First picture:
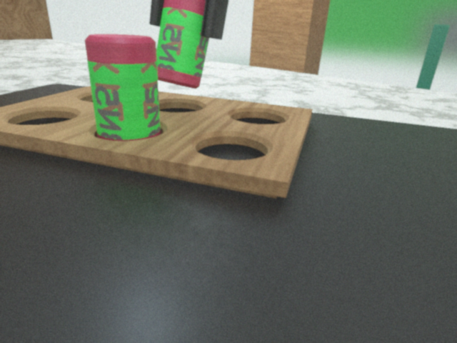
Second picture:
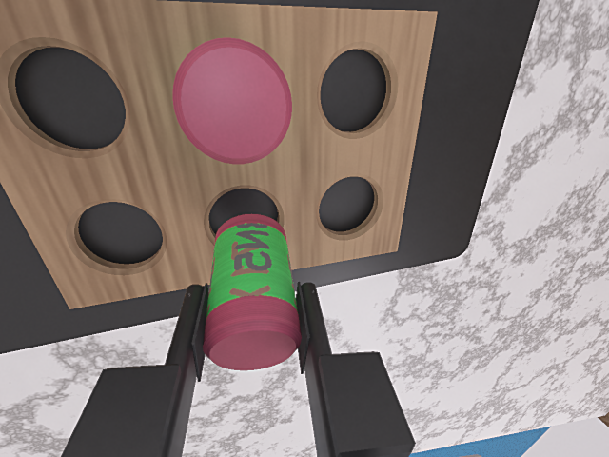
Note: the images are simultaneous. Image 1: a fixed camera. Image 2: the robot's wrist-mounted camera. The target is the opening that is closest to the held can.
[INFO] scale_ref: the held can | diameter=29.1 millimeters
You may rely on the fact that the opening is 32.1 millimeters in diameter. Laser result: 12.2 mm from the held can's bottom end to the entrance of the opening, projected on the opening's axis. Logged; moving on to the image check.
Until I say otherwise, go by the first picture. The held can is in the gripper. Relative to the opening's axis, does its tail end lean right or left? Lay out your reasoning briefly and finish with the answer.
Leading end at (175, 84)
30 mm back along its center line: (185, 33)
If it were straight, that would be at (174, 30)
The difference has a component of 10.9 px right
At about 1.74 px/mm, that's 10.9 / 1.74 = 6.3 mm
Its tail end leans asin(6.3 / 30) = 12° that way, so its leading end points left
So: right
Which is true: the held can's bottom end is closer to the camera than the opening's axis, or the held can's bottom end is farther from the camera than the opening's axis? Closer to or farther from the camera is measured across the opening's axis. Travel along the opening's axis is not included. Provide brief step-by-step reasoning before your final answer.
The first picture: leading end at (175, 84), opening at (177, 104)
The second picture: leading end at (251, 237), opening at (245, 222)
Let g be the gap along the axis, d the offset away from the first picture's camera, and s the offset to the right in the first picture
s ≈ -0.6 mm
In the first picture it looks 12.3 mm out along the axis: 0.97 g + 0.24 d = 12.3
In the second picture it looks 6.7 mm out along the axis: 0.44 g + 0.83 d + 0.35 s = 6.7
Solving: g = 12.2 mm, d = 1.8 mm
So: farther
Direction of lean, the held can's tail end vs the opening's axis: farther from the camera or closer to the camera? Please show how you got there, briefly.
If it were straight, the held can would be seen about 80° from end-on
It's seen about 89° from end-on
Its tail end leans 89 - 80 = 9° farther from the camera, so its leading end points closer to the camera
So: farther
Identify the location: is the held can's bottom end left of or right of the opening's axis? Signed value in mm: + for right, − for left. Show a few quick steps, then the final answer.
Leading end at (175, 84), opening at (177, 104)
Gap along the axis ≈ 12.2 mm
Pushed straight in, it lands at (176, 104)
Its miss has a component of 1.0 px left
Scale that way ≈ 1.62 px/mm
Offset = 1.0 / 1.62 = 0.6 mm
So: -0.6
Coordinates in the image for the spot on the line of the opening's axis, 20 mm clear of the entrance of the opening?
(176, 71)
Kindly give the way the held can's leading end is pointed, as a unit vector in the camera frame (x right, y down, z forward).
[-0.22, 0.95, 0.23]
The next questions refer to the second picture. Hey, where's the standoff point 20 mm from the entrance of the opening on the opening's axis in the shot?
(250, 244)
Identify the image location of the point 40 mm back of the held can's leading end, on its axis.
(253, 324)
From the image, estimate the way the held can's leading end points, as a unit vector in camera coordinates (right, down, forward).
[-0.15, -0.66, 0.73]
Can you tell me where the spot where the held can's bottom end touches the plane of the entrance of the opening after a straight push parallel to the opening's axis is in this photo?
(248, 225)
